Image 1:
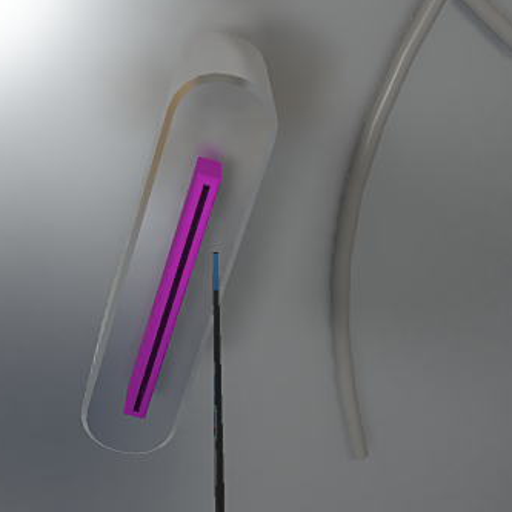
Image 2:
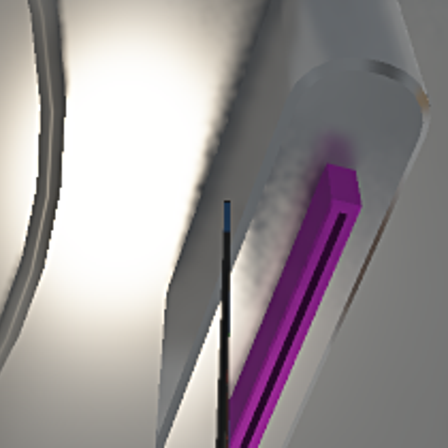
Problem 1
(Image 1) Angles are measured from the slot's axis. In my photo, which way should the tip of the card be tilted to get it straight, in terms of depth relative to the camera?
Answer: Away from the camera
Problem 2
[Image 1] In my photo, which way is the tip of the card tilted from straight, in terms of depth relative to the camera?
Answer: Toward the camera
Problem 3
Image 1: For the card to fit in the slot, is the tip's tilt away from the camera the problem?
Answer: No
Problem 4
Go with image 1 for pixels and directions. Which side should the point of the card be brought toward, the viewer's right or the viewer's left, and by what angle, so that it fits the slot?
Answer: The viewer's right, 2°
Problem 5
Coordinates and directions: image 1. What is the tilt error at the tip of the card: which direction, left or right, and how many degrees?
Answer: Left, 2°
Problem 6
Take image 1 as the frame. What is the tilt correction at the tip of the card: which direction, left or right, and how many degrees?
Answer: Right, 2°
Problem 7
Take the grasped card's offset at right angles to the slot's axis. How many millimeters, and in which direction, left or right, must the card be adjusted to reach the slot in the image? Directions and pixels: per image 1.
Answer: 9.7 mm, left
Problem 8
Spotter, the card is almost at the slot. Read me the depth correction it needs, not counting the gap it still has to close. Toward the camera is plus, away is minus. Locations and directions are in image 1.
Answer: +5.2 mm
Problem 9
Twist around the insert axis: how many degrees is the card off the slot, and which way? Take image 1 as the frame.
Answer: 17°, counterclockwise
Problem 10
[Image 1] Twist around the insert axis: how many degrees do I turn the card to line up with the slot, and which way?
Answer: 17°, clockwise
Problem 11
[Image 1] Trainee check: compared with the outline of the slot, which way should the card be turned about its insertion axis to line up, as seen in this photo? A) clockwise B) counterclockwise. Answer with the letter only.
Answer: A
